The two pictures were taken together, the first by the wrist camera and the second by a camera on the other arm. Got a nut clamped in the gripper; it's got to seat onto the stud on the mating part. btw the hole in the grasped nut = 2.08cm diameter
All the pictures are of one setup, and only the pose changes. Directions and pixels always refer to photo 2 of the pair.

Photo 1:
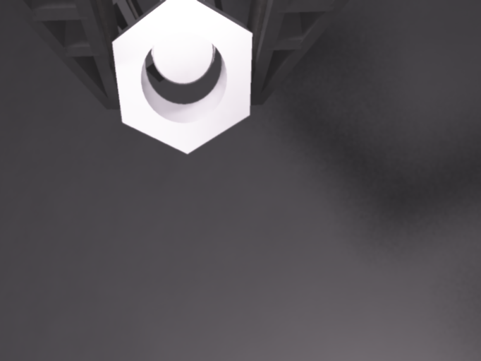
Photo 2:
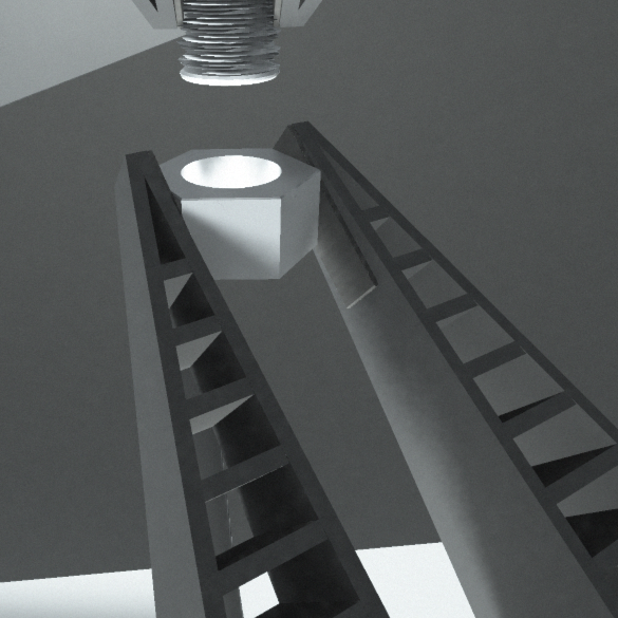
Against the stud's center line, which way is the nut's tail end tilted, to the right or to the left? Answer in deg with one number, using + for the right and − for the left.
0
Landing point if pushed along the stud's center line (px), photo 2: (229, 75)

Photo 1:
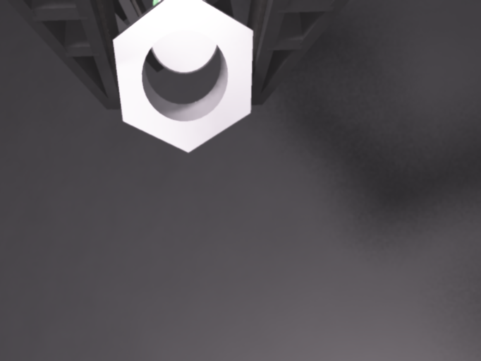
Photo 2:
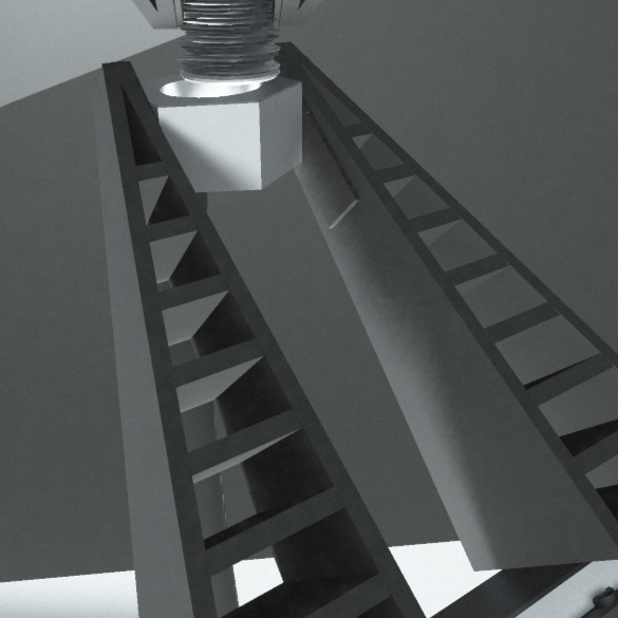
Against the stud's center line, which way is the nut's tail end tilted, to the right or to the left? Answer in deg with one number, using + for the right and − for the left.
2
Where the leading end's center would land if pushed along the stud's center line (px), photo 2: (210, 71)

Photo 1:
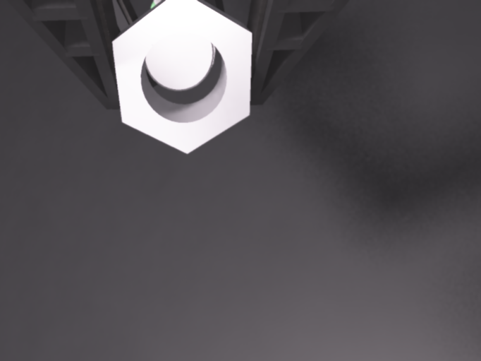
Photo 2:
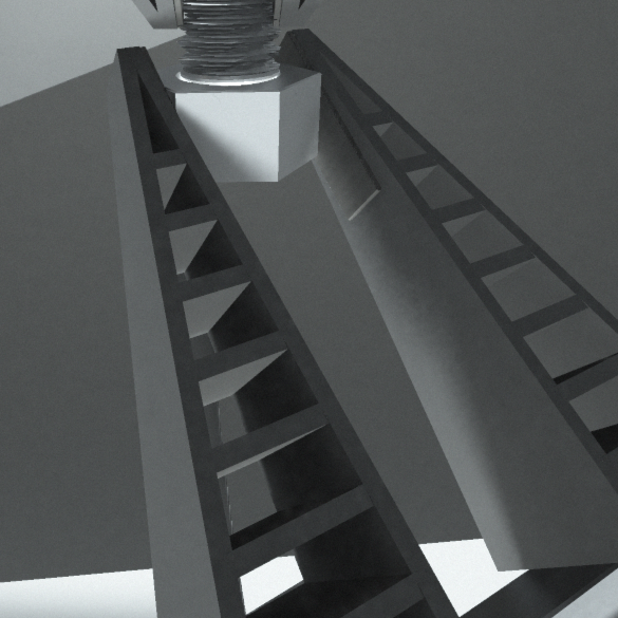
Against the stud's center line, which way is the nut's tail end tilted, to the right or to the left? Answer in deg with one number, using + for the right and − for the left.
0
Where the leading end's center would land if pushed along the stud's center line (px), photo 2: (228, 72)

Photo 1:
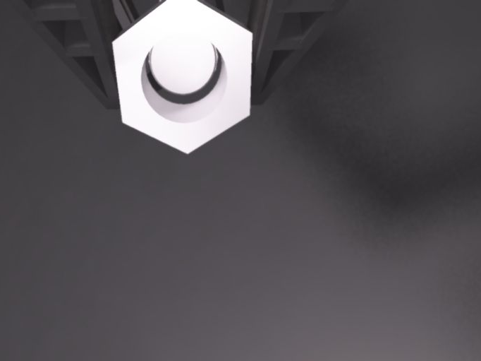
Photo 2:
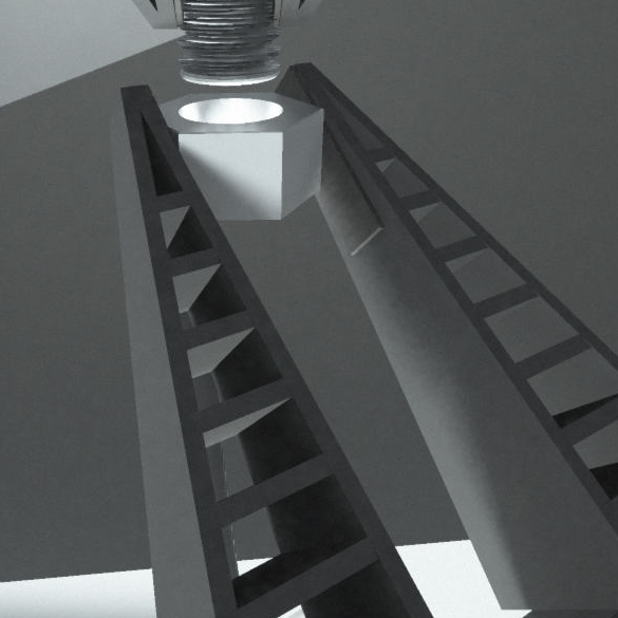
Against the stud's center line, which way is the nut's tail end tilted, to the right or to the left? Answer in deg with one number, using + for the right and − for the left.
0
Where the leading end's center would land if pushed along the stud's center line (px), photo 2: (230, 75)
